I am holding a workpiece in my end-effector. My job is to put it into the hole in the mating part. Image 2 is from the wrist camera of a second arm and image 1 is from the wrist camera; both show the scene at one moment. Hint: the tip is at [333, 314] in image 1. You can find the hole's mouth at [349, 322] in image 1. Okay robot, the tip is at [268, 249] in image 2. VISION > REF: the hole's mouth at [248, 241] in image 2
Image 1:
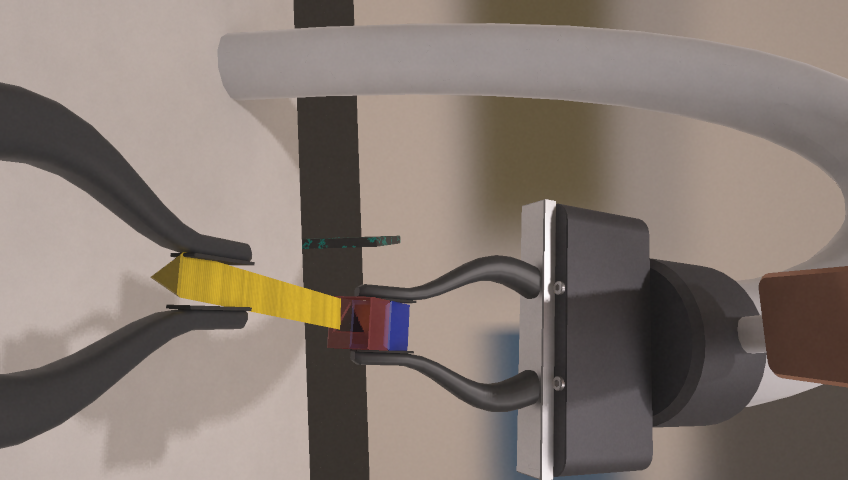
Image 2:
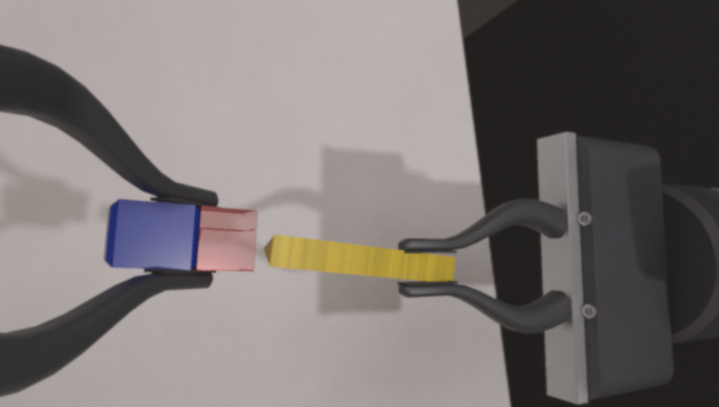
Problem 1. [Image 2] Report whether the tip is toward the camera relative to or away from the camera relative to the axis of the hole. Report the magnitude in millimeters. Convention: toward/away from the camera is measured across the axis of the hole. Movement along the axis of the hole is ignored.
2 mm away
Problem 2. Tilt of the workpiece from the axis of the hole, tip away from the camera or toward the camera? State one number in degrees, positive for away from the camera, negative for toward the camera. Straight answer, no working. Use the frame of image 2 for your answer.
-1
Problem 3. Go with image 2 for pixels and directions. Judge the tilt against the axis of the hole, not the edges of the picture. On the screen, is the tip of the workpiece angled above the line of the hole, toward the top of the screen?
Yes
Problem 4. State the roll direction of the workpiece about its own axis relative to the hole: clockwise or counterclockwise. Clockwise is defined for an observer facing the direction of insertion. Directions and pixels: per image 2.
clockwise
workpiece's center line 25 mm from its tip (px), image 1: [285, 303]
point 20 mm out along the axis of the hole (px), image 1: [316, 319]
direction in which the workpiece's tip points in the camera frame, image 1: [0.34, 0.23, 0.91]
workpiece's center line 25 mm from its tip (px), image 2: [346, 258]
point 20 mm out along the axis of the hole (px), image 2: [316, 245]
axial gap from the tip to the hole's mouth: 6 mm
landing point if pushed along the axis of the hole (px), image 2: [245, 248]
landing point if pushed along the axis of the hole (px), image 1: [343, 315]
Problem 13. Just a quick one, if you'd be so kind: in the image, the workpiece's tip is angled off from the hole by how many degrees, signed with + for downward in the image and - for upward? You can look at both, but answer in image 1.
+3°
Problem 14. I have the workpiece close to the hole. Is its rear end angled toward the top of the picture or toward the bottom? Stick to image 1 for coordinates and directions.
Top
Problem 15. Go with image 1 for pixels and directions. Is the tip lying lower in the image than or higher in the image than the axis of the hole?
higher
